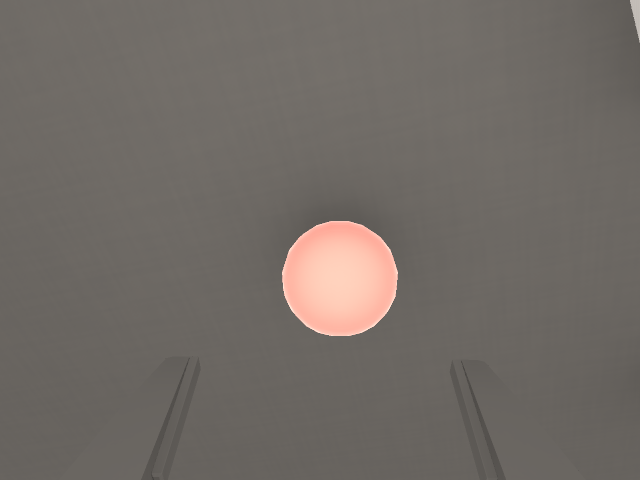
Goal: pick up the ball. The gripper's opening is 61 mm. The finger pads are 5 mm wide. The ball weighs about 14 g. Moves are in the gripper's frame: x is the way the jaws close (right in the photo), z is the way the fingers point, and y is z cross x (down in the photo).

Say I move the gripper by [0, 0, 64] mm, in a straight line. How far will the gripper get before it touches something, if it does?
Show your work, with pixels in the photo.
Path of the gripper's tip: [324, 363] to [326, 230]
Height above the table: 54 mm to -10 mm
After 55 mm, a finger hits the table at [421, 240].
Answer: About 55 mm
